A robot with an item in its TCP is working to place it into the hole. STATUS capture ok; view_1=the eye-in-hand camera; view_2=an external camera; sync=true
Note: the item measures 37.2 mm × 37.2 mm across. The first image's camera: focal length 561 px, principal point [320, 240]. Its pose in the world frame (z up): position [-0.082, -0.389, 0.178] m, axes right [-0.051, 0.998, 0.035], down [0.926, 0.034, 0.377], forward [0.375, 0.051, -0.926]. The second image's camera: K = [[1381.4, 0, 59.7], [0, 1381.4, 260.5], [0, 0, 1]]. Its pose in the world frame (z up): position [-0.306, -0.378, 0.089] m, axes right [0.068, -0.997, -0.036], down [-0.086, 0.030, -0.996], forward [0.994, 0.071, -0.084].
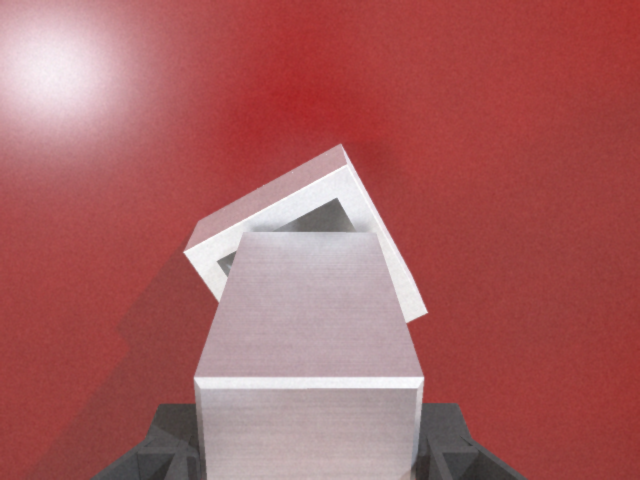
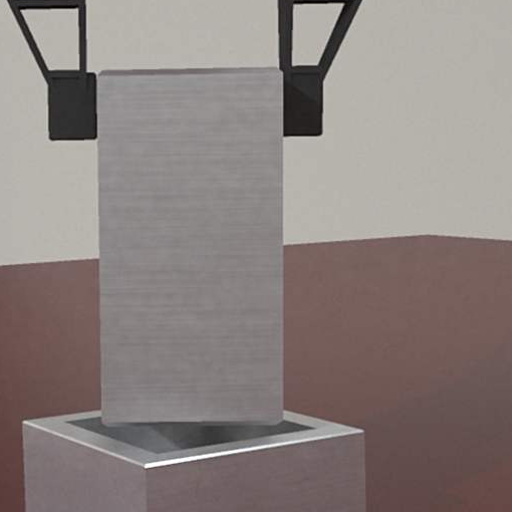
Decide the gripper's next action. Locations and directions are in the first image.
Twist the item 29 deg anticlockwise, as seen from its back end. Then slide it straight in.

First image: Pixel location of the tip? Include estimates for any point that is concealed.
[309, 290]

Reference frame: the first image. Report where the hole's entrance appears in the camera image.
[309, 284]

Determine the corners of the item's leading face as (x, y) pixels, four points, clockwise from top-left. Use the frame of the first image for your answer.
[248, 234], [371, 234], [366, 342], [252, 342]

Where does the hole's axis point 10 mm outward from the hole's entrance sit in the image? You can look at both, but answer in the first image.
[310, 300]

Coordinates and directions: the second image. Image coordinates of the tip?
[186, 407]

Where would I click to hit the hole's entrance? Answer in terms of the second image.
[186, 425]

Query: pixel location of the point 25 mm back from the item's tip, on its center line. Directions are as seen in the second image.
[185, 294]

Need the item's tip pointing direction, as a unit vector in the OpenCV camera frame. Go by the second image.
[0.02, 0.99, 0.12]

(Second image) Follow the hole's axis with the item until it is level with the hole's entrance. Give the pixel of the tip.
[186, 424]

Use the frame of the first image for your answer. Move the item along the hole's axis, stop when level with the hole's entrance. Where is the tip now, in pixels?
[309, 284]
